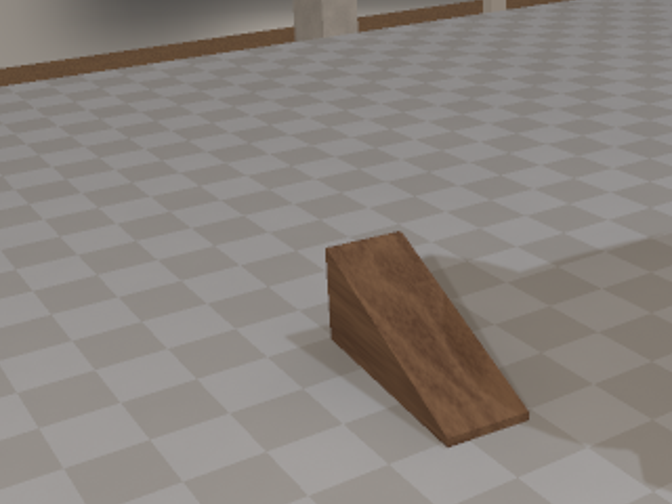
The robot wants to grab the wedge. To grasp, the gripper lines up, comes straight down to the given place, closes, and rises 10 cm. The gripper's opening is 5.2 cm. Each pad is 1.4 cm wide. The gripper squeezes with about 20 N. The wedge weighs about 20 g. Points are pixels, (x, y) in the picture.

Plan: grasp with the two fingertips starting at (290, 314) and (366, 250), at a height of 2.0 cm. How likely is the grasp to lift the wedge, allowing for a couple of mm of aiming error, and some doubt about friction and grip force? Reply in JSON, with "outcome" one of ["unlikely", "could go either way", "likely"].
{"outcome": "unlikely"}
